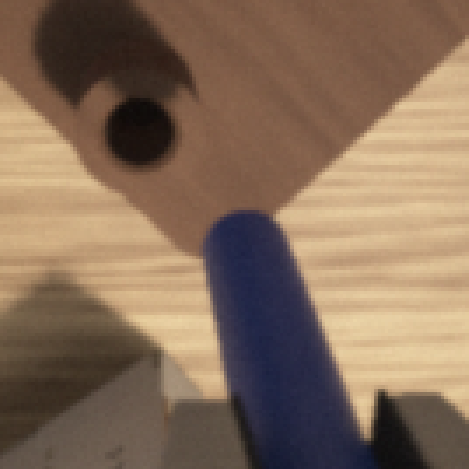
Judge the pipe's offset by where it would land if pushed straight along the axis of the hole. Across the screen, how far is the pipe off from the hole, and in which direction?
13.1 mm to the right
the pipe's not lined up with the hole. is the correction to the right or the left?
to the left
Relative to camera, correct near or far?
Near
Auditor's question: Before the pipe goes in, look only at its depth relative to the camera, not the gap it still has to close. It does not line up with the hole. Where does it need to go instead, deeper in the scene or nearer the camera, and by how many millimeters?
Nearer the camera, 6.4 mm
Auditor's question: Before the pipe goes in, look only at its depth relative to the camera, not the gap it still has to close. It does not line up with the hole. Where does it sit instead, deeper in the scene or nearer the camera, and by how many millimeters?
Deeper in the scene, 6.4 mm
